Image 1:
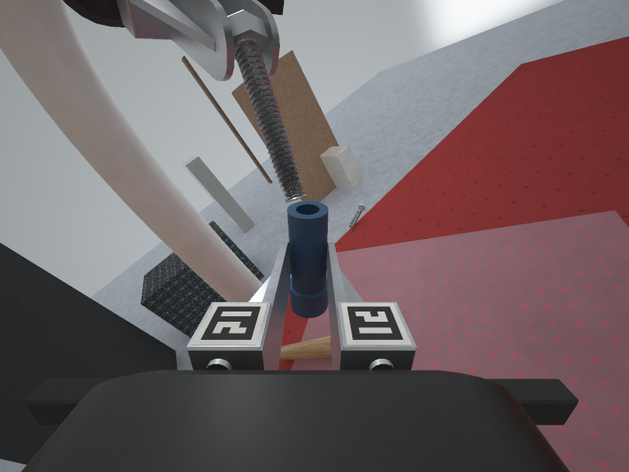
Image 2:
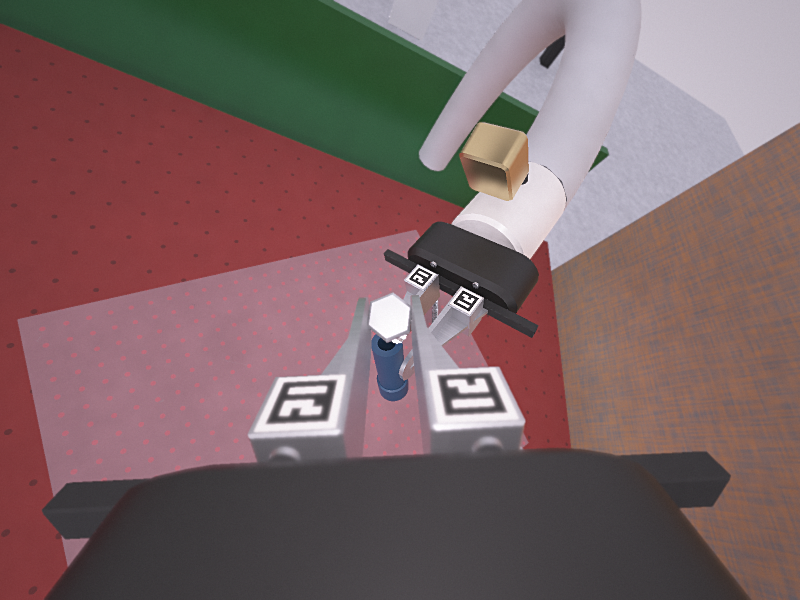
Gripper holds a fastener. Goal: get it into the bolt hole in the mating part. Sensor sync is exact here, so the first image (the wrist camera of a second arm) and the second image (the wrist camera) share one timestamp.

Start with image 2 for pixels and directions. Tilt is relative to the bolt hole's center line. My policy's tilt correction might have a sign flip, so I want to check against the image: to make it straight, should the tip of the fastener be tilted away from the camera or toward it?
The tip should be tilted toward the camera.
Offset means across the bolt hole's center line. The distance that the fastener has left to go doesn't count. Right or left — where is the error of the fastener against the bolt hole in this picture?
Right
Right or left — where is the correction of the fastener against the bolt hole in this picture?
Left
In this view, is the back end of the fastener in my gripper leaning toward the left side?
Yes
